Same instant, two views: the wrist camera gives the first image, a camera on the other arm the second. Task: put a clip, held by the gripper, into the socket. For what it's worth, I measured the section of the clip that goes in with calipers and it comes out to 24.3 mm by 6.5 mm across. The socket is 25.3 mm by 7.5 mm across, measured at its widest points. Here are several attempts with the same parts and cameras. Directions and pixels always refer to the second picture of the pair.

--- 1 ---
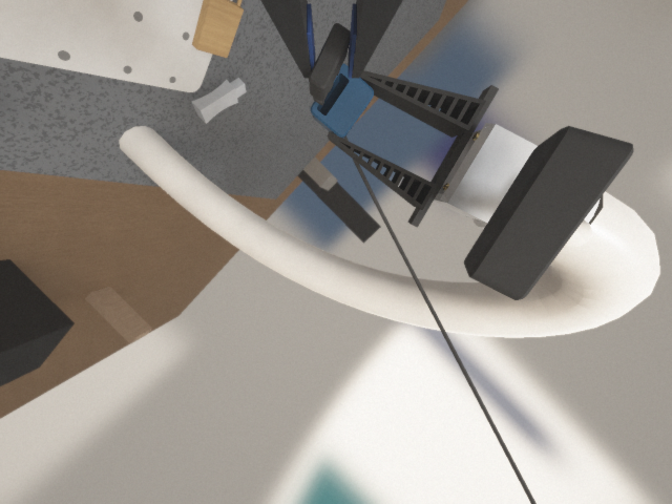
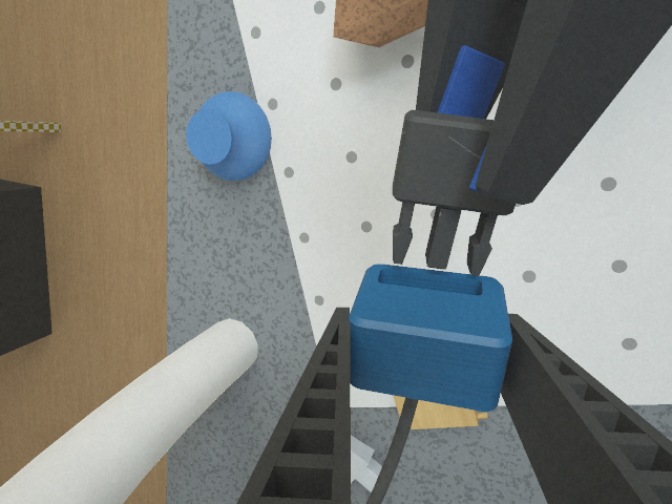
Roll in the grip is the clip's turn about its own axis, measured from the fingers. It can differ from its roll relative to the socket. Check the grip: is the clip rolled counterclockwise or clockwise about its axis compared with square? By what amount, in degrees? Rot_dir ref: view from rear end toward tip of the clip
29 deg clockwise

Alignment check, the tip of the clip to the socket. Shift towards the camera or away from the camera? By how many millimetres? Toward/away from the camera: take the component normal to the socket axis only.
5.7 mm towards

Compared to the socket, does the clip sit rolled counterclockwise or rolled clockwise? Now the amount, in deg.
8 deg counterclockwise

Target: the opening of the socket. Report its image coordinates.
(429, 281)

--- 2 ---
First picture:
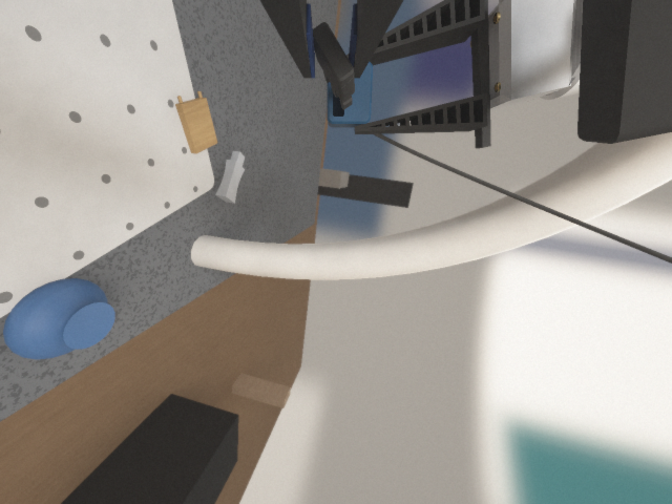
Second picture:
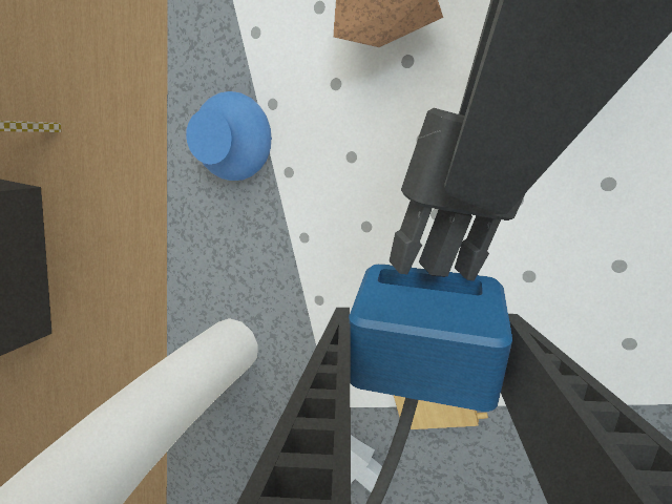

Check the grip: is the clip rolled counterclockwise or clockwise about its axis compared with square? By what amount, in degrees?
31 deg counterclockwise

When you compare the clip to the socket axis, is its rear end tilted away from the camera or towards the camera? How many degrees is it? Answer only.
7 deg away

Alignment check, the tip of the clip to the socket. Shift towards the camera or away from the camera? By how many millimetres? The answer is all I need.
0.0 mm

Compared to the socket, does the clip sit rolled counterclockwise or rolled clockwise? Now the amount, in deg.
32 deg counterclockwise

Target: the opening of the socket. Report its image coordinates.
(429, 281)
